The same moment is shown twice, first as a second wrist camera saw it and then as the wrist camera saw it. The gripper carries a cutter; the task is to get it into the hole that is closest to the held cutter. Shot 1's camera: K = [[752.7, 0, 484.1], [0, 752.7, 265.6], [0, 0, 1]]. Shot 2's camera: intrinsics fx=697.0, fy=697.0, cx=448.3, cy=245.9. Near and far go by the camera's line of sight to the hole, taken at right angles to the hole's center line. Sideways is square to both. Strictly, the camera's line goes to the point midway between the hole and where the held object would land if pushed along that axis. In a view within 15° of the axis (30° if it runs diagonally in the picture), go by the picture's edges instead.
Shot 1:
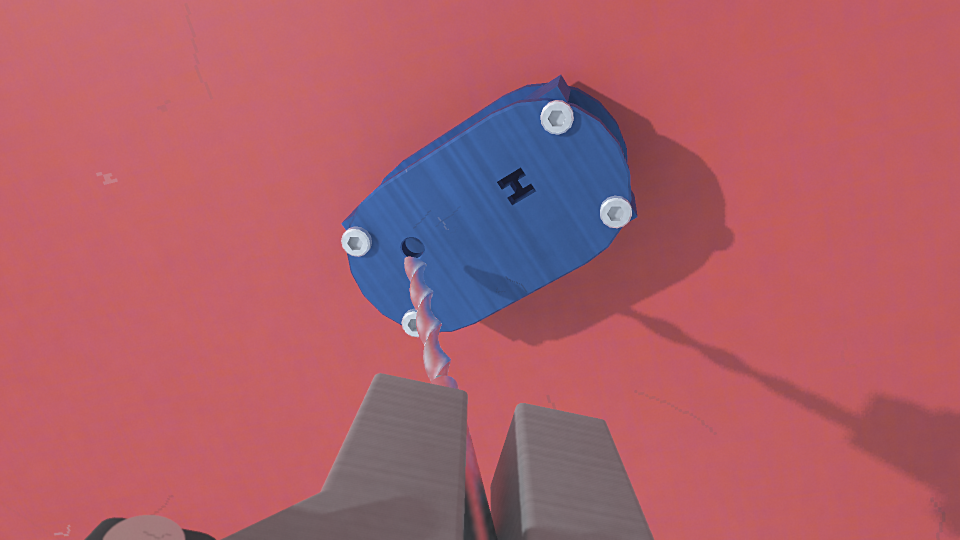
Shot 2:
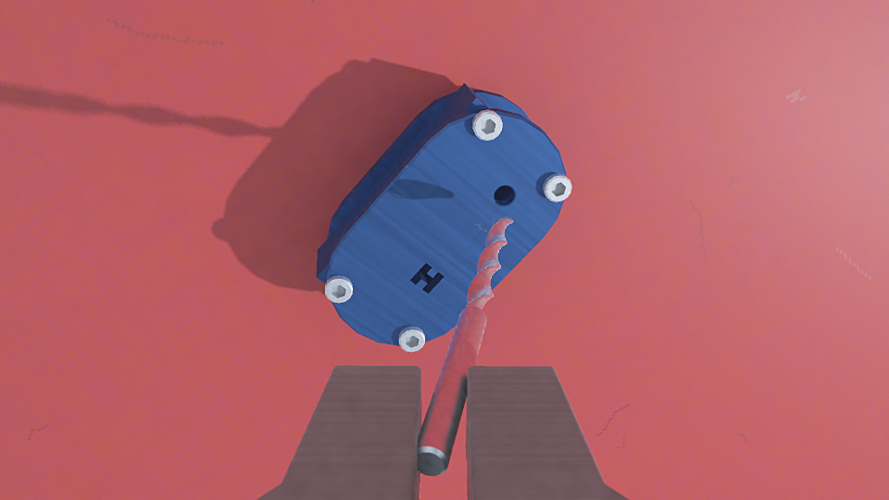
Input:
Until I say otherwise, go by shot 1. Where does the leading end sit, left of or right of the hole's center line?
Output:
Right

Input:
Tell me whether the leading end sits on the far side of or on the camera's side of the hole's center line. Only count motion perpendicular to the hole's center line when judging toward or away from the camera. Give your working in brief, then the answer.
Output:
Shot 1: leading end at (414, 262), hole at (412, 248)
Shot 2: leading end at (503, 219), hole at (504, 196)
Let g be the gap along the axis, d the offset away from shot 1's camera, and s the offset to the right in shot 1
s ≈ 1.4 mm
In shot 1 it looks 1.6 mm out along the axis: 0.43 g + 0.9 d - 0.01 s = 1.6
In shot 2 it looks 3.1 mm out along the axis: 0.42 g - 0.6 d - 0.68 s = 3.1
Solving: g = 7.3 mm, d = -1.7 mm
Answer: Camera's side

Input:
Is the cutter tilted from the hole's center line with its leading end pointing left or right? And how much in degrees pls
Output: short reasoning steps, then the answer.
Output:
Leading end at (414, 262)
50 mm back along its center line: (467, 495)
If it were straight, that would be at (295, 462)
The difference has a component of 164.9 px right
At about 10.39 px/mm, that's 164.9 / 10.39 = 15.9 mm
Its tail end leans asin(15.9 / 50) = 19° that way, so its leading end points left
Answer: Left, 19°

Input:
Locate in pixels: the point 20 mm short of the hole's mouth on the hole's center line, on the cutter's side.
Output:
(380, 300)

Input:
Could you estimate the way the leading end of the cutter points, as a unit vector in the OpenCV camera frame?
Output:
[-0.18, -0.46, 0.87]

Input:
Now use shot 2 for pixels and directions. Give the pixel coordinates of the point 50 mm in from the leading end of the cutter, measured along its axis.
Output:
(446, 405)

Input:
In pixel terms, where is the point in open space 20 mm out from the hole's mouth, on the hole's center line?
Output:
(534, 244)

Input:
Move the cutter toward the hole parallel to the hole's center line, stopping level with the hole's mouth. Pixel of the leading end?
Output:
(494, 203)

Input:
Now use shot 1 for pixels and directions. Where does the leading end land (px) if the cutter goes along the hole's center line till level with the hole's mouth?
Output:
(424, 245)
